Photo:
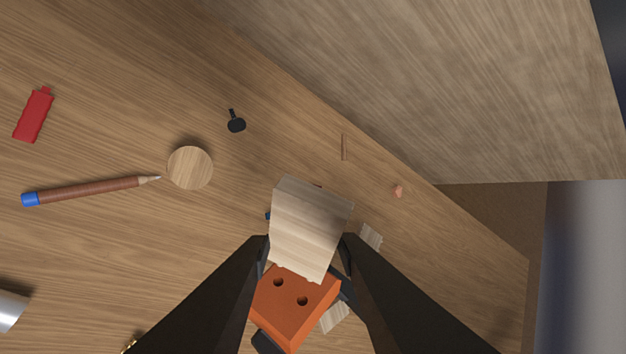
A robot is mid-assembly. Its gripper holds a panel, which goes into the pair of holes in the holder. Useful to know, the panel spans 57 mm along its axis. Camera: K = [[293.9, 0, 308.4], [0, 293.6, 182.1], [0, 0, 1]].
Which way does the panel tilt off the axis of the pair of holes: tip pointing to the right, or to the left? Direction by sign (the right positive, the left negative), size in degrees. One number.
-7
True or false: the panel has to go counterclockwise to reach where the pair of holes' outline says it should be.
False.
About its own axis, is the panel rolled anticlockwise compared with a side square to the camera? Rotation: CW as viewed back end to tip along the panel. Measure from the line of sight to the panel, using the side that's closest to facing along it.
No
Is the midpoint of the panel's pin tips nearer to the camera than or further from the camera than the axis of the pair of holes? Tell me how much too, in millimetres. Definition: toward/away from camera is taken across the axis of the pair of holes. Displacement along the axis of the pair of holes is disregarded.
Further, 4 mm
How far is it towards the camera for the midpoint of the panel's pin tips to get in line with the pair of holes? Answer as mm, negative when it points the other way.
+4
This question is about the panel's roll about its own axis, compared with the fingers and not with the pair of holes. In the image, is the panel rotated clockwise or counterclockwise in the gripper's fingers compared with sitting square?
clockwise
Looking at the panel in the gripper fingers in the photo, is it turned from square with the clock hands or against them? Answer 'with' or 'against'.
with
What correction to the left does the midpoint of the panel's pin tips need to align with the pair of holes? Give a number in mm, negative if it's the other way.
+3
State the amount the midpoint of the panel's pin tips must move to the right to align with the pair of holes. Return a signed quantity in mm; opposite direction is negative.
-3
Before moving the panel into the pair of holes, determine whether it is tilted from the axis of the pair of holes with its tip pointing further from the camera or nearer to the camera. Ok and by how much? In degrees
Further, 3°
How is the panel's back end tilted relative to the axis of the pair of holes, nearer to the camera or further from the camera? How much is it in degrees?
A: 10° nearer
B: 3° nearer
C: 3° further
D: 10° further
B
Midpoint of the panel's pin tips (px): [295, 270]
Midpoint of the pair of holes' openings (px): [290, 290]
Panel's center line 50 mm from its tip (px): [311, 207]
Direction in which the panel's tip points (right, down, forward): [-0.15, 0.67, 0.72]
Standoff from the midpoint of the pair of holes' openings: 14 mm
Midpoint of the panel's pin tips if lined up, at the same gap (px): [289, 277]
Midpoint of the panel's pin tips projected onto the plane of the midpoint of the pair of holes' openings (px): [295, 283]
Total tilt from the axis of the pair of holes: 8°
